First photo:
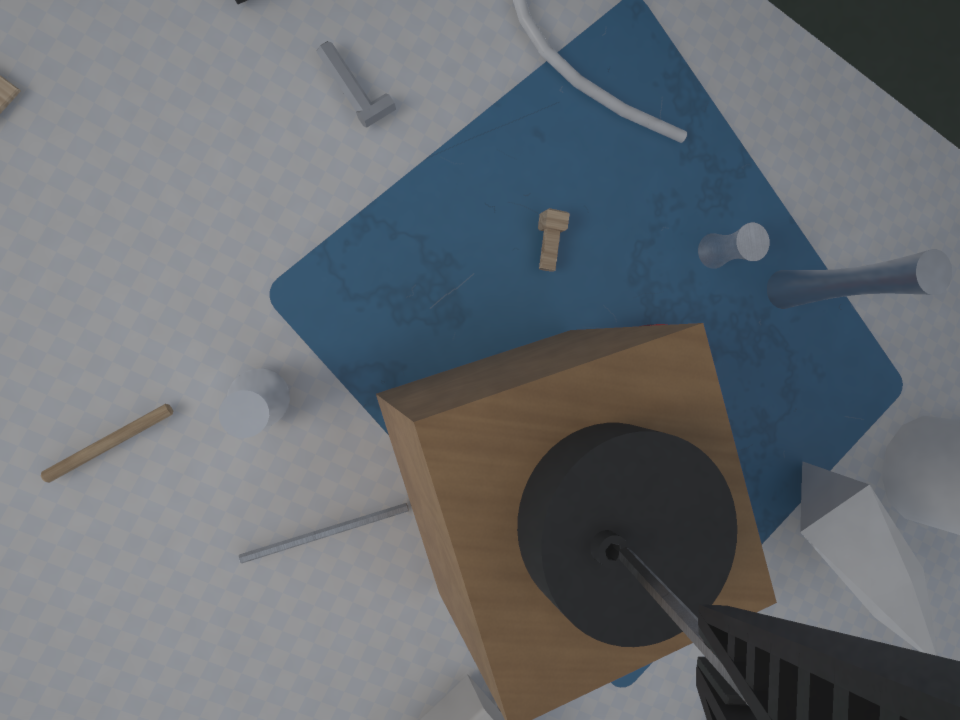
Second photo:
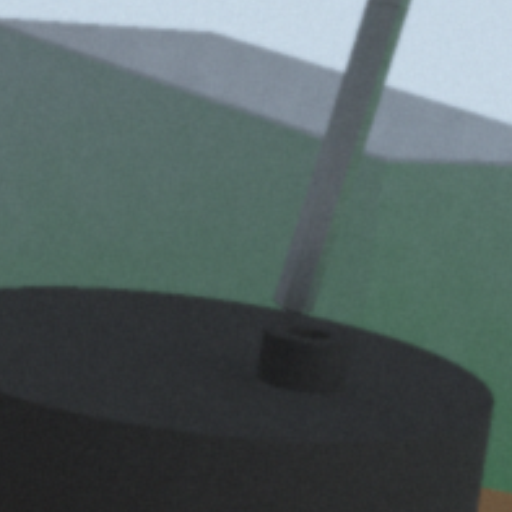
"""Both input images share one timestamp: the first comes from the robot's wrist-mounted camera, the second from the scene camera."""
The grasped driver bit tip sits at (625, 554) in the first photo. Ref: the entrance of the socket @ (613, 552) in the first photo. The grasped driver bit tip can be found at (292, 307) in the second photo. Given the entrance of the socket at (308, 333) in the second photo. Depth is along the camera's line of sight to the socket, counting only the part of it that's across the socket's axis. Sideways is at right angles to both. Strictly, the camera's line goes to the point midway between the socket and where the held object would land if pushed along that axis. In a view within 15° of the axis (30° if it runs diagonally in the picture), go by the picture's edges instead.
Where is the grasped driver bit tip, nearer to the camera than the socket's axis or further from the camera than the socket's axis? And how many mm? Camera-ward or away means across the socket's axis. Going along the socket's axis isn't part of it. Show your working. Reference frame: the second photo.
The second photo: leading end at (292, 307), socket at (308, 333)
The first photo: leading end at (625, 554), socket at (613, 552)
Let g be the gap along the axis, d the offset away from the second photo's camera, and s the offset to the right in the second photo
s ≈ -2.1 mm
In the second photo it looks 2.5 mm out along the axis: 0.98 g + 0.21 d = 2.5
In the first photo it looks 3.0 mm out along the axis: 0.52 g + 0.76 d - 0.39 s = 3.0
Solving: g = 2.3 mm, d = 1.3 mm
Answer: further, 1.3 mm
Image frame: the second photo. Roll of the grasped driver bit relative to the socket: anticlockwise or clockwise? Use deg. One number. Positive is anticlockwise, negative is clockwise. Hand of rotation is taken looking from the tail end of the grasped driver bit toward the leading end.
-20
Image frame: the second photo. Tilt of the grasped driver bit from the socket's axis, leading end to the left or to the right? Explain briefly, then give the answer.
Leading end at (292, 307)
30 mm back along its center line: (374, 46)
If it were straight, that would be at (330, 33)
The difference has a component of 45.3 px to the right
At about 9.45 px/mm, that's 45.3 / 9.45 = 4.8 mm
Its tail end leans asin(4.8 / 30) = 9° that way, so its leading end points to the left
Answer: left
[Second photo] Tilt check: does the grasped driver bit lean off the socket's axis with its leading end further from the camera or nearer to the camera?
further
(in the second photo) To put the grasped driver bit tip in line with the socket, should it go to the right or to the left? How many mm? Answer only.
right, 2.1 mm
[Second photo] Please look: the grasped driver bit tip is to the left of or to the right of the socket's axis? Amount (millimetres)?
left, 2.1 mm
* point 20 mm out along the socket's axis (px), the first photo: (648, 575)
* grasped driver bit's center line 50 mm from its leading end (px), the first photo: (695, 630)
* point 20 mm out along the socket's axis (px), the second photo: (334, 151)
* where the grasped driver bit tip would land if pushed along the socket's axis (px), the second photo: (289, 328)
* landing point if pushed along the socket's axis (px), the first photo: (621, 551)
